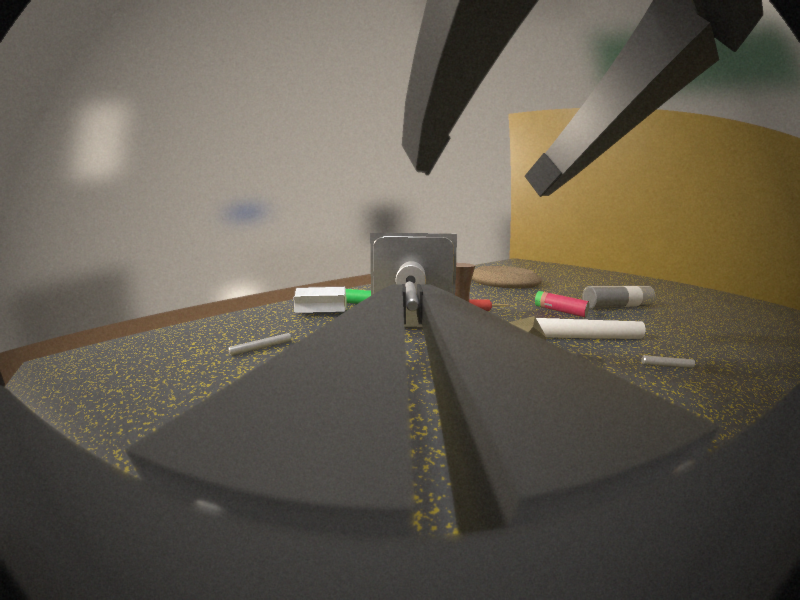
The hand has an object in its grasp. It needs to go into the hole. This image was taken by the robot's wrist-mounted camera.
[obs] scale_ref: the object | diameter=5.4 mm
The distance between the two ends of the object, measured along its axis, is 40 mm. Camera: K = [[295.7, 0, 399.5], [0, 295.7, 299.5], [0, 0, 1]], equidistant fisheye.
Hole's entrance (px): (410, 280)
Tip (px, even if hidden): (409, 286)
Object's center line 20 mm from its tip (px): (410, 294)
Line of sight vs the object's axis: 11°
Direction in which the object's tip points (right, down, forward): [0.00, -0.24, 0.97]
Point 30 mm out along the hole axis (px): (408, 291)

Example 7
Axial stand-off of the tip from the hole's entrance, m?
Unclear from nearly end-on: roughly 0.0000 to 0.0140 m. A look from the side would settle it.
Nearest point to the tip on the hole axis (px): (410, 283)
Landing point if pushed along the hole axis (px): (410, 282)

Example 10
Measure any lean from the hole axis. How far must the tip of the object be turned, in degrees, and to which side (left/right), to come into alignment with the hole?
4 degrees, right

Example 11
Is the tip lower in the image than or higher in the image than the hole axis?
Lower

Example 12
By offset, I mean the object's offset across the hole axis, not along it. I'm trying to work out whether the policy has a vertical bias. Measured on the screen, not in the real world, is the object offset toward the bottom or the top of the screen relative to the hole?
Bottom
